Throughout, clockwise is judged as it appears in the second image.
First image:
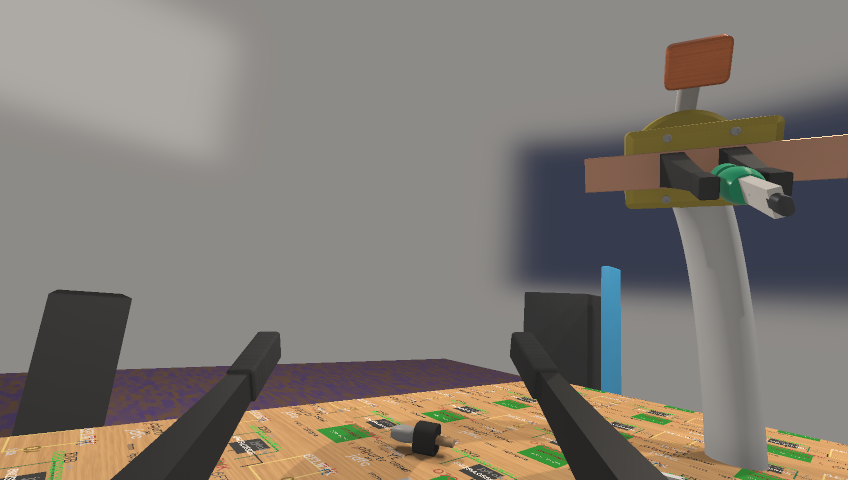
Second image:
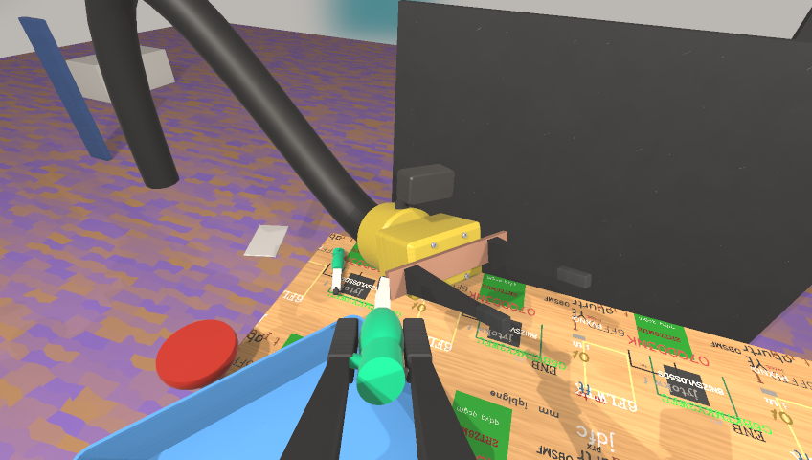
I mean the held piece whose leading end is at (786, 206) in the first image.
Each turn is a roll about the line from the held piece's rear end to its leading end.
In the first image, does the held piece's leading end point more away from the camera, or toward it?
toward
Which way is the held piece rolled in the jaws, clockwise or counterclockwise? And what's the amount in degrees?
clockwise, 15.2°
